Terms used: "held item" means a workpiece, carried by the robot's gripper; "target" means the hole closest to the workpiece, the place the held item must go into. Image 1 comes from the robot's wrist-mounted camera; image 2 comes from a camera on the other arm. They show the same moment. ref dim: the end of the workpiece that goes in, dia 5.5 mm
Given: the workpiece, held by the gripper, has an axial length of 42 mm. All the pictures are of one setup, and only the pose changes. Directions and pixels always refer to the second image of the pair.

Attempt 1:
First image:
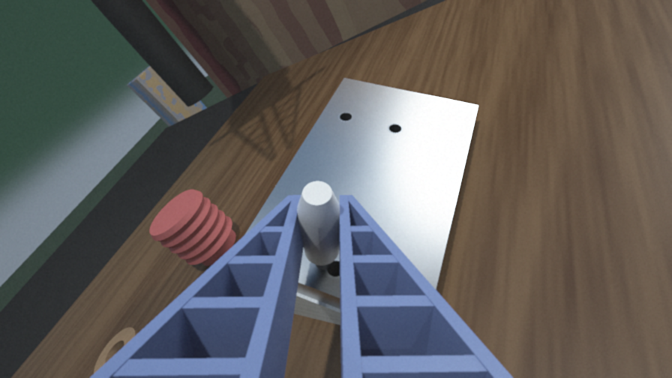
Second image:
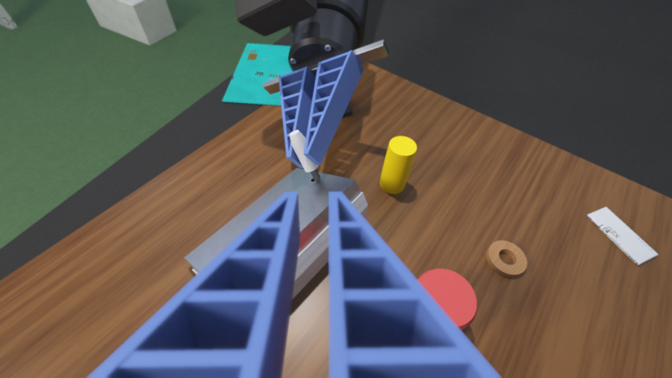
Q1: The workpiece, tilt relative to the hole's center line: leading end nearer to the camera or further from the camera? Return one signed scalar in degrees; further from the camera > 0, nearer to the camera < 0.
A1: -1

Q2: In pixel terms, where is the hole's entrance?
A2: (314, 179)

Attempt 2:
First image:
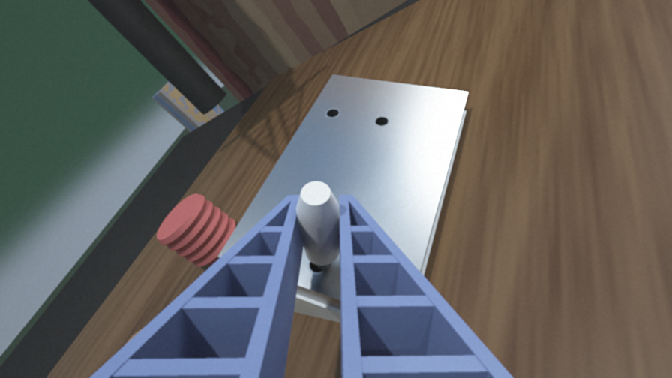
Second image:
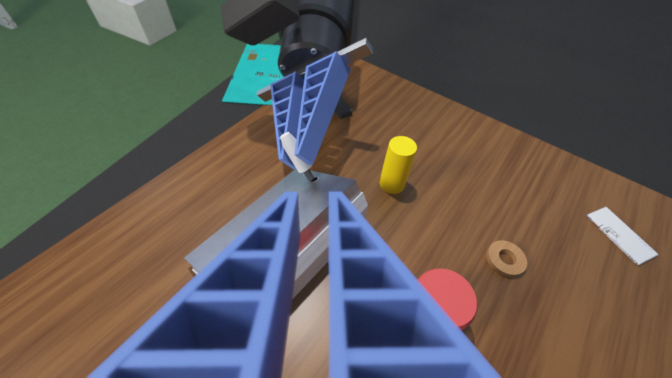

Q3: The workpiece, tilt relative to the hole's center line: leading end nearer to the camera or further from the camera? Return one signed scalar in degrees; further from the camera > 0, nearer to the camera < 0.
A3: -4

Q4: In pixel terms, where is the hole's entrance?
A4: (314, 179)

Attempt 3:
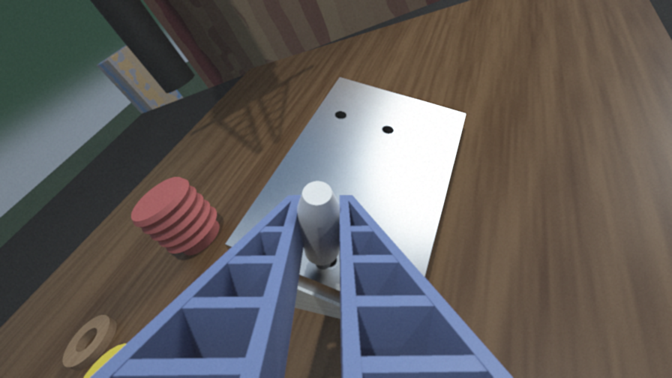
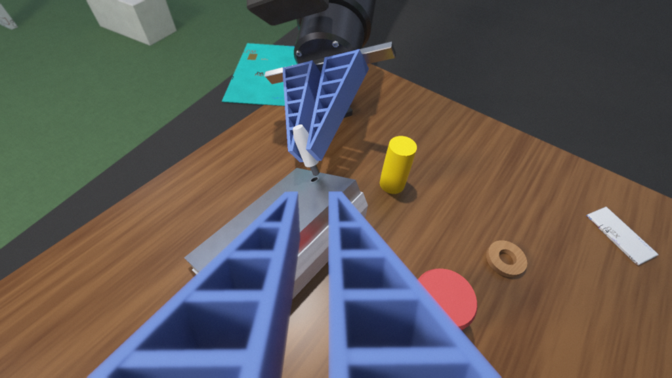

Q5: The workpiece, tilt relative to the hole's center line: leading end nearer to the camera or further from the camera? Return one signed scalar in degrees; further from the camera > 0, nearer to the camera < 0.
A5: 2

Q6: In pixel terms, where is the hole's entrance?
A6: (314, 179)

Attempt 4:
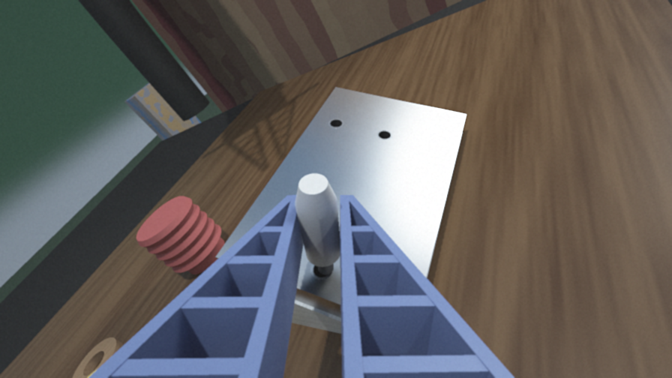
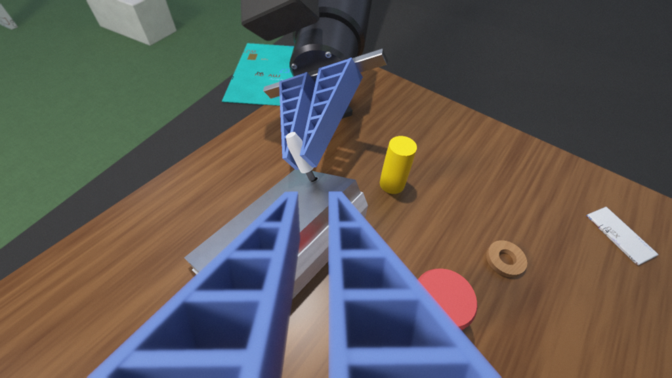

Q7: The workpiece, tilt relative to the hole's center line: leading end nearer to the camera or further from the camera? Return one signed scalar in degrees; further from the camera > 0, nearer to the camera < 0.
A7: 4

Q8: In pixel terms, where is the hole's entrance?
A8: (314, 179)

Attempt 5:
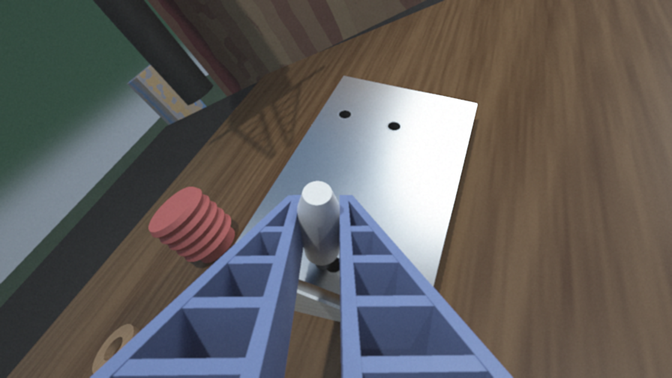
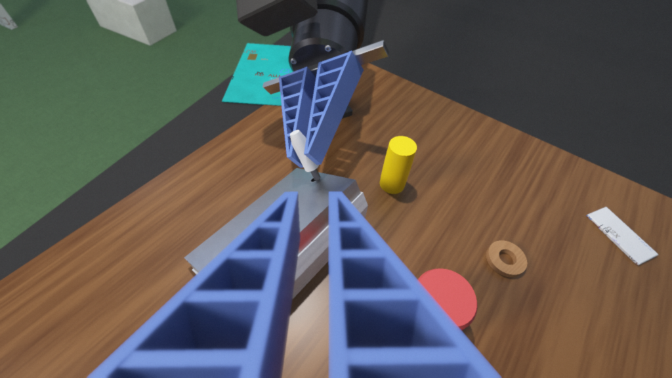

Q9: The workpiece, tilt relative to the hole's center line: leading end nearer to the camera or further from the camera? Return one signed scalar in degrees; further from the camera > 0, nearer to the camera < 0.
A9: -1

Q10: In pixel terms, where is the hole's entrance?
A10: (314, 179)
